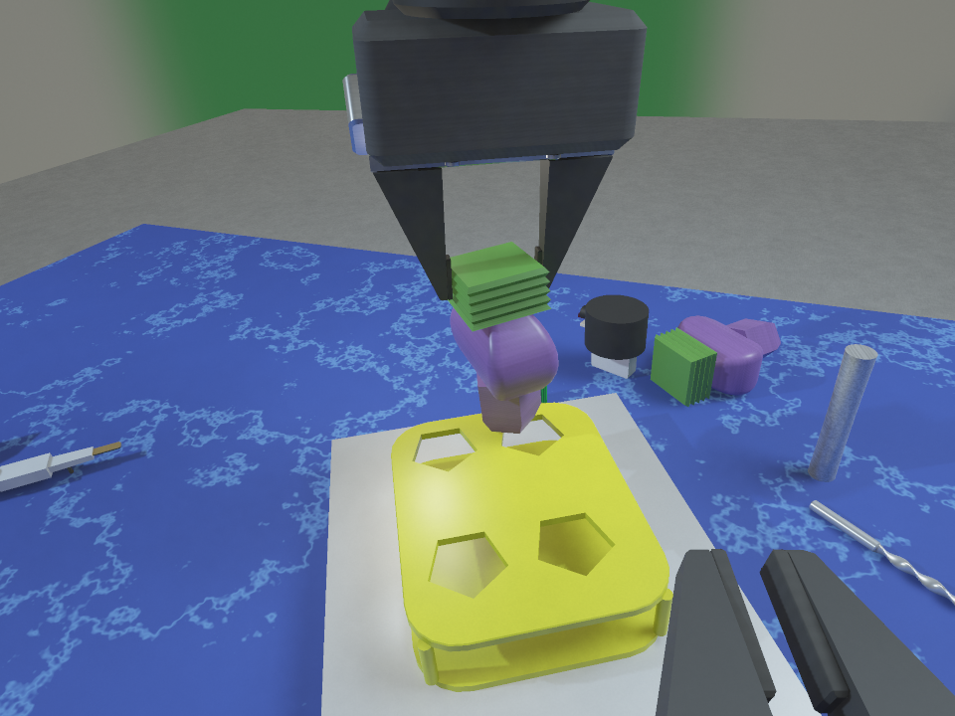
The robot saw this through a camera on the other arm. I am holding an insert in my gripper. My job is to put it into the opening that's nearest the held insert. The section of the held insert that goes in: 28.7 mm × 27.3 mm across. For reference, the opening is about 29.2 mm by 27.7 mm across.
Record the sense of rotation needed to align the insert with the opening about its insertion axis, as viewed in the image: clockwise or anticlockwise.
clockwise

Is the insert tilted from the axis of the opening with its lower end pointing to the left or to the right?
right

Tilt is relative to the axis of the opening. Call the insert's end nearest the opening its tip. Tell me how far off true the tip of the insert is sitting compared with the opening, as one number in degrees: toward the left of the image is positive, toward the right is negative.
-3.0°

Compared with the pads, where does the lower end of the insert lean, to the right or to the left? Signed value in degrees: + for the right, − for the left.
5.3

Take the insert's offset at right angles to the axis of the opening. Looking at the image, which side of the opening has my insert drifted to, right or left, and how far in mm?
Left, 9.0 mm

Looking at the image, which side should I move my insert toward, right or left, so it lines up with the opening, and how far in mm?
Right, 9.0 mm

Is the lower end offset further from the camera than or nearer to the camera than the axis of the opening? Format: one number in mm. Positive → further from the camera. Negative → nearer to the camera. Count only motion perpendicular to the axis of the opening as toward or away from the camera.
7.0

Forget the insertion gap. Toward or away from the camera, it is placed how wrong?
Too far away from the camera

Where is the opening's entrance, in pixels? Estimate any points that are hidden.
(530, 433)

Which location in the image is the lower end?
(510, 420)

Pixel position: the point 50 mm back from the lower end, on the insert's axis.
(499, 326)

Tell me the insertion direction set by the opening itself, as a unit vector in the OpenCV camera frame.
[0.07, 0.84, 0.54]

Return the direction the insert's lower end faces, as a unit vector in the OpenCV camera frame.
[0.12, 0.84, 0.53]

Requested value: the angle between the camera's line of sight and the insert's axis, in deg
51.9 degrees

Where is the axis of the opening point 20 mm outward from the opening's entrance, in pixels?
(529, 398)

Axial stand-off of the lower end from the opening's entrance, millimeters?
2.6 mm

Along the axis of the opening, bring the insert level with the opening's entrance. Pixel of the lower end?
(510, 424)

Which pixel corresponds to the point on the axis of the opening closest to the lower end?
(530, 429)
